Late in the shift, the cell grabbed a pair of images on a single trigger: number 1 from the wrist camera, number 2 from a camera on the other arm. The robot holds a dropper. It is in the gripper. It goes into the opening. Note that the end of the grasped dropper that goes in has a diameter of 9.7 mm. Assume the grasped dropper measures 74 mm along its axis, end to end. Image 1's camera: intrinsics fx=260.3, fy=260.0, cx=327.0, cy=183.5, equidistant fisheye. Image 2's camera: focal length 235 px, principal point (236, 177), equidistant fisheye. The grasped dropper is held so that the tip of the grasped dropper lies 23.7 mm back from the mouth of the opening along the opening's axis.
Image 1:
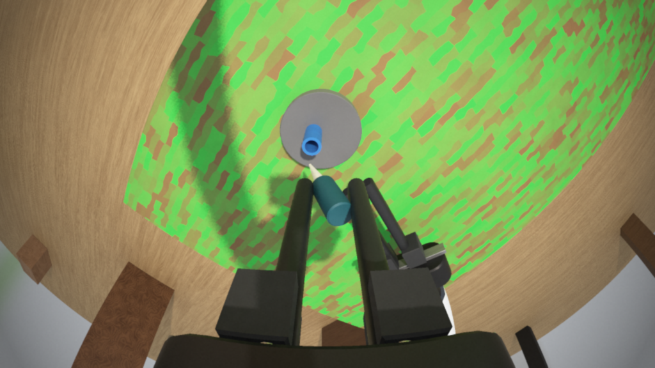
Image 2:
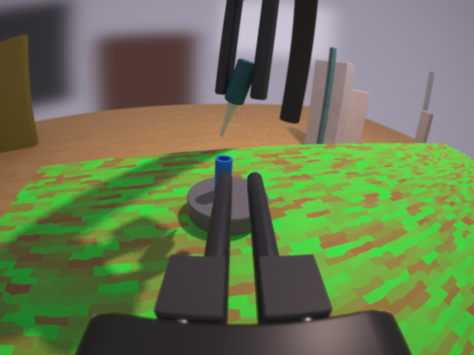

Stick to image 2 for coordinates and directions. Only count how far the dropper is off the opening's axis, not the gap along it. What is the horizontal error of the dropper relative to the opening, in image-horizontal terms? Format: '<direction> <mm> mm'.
left 3.8 mm
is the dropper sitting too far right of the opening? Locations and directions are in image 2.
no
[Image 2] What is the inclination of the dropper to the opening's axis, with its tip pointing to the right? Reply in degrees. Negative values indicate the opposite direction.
-16
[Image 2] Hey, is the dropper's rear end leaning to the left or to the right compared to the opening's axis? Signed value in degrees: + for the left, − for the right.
-16
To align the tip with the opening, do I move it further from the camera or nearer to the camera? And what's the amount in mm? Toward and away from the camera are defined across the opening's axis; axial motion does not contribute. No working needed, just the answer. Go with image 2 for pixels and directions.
further, 5.1 mm
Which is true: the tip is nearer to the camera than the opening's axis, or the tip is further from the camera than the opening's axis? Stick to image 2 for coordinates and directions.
nearer
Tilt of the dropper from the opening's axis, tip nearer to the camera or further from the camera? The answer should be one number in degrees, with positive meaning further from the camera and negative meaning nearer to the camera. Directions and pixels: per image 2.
9
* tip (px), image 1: (309, 164)
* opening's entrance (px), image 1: (311, 146)
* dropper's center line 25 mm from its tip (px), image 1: (318, 178)
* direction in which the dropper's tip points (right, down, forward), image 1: [-0.31, -0.47, 0.83]
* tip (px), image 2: (220, 136)
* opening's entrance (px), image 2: (223, 158)
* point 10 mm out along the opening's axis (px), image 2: (224, 148)
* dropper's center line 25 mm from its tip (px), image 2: (229, 112)
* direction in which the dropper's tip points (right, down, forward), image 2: [-0.33, 0.77, 0.54]
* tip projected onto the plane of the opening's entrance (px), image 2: (220, 160)
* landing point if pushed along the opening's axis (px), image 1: (311, 153)
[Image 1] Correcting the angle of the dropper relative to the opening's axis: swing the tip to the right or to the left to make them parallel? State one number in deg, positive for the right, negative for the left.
17
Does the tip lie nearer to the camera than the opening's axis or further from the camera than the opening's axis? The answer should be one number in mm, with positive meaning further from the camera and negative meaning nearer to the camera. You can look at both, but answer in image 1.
6.3
